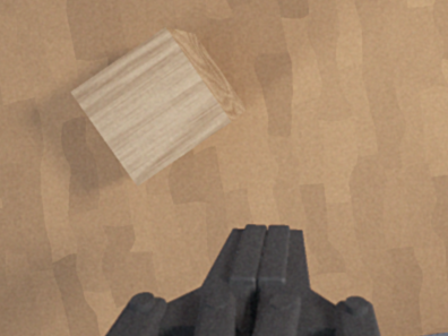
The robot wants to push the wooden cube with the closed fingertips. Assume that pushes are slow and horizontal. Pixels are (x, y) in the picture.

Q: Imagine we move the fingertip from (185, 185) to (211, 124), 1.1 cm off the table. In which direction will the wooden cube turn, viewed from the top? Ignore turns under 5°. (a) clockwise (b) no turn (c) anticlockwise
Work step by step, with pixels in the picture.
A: In the picture, it goes mostly up.
The center of mass is at (169, 101). Projected to the push's height, it's at (178, 98).
The push's line passes right of the center of mass.
Pushing up, right of the center of mass, turns it counterclockwise.
Answer: c
